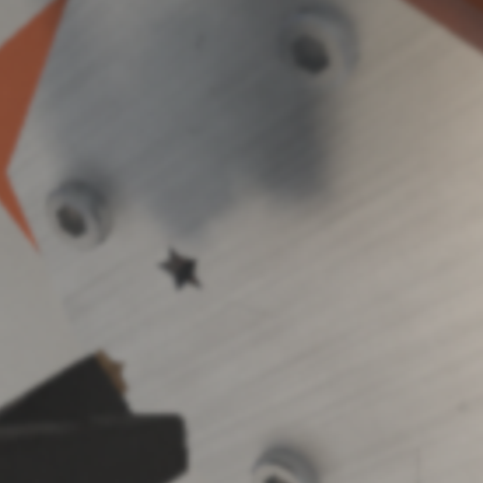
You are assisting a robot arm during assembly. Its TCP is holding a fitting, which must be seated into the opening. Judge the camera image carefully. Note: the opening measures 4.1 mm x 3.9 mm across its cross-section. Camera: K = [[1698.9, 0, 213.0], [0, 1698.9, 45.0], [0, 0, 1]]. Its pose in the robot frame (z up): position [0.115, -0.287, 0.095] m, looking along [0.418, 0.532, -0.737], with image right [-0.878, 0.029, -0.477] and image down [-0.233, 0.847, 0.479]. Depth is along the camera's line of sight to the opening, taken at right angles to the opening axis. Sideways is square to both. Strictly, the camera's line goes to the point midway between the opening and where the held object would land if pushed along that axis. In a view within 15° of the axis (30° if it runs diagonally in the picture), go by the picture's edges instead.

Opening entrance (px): (180, 270)
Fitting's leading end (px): (110, 371)
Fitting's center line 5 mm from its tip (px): (72, 404)
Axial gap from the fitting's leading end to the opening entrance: 12 mm
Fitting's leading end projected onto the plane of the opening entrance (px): (194, 288)
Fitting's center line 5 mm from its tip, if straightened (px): (70, 410)
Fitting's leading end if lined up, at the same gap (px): (94, 351)

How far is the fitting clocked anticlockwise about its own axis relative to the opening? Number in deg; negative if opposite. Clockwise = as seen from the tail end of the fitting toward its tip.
-0.7

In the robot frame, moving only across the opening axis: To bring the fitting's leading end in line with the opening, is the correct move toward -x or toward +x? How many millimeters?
1 mm +x

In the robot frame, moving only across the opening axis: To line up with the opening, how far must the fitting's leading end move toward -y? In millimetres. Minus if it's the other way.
1

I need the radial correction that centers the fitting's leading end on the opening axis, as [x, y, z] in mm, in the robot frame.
[1.3, -1.3, -0.1]

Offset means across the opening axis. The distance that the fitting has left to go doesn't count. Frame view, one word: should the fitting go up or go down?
up

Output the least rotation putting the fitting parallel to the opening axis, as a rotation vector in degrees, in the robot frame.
[-8, 2, 1]
